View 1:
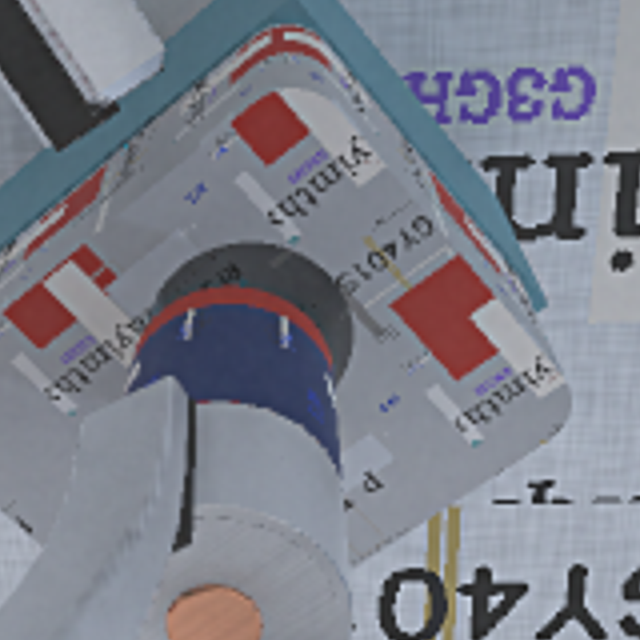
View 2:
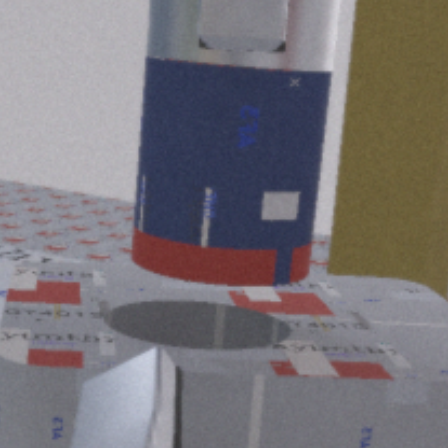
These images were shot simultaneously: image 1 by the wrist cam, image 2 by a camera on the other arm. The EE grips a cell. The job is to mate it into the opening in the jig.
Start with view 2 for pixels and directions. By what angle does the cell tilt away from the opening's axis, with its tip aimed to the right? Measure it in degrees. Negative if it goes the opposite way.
-0.7
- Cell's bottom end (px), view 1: (232, 377)
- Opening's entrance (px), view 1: (250, 337)
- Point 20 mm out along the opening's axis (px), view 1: (249, 396)
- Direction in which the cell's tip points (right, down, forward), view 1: [0.04, -0.45, 0.89]
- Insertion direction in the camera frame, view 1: [0.03, -0.46, 0.89]
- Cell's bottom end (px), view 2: (219, 265)
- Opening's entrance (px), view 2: (197, 323)
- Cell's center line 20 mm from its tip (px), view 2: (229, 158)
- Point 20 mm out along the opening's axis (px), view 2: (205, 218)
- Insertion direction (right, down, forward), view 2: [-0.07, 0.97, 0.24]
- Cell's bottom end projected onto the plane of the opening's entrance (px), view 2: (214, 324)
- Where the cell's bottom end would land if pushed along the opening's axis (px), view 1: (233, 345)
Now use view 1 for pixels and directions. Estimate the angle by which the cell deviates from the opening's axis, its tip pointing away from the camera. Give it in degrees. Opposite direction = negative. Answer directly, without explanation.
0.3
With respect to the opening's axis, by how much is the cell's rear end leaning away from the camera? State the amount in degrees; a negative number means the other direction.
-0.3
